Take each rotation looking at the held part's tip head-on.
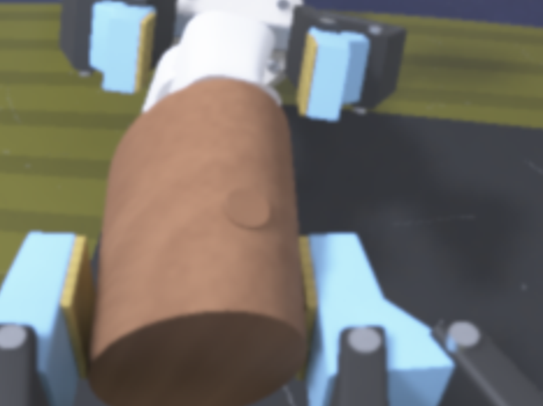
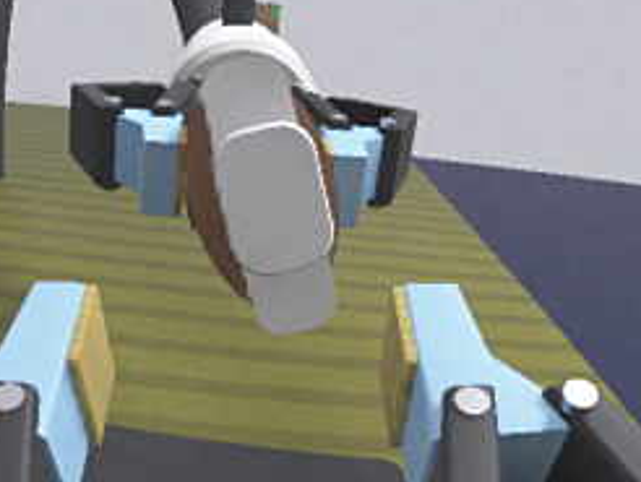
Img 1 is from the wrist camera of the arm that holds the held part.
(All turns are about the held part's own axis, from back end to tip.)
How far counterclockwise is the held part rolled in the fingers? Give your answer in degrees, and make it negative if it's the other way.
+18
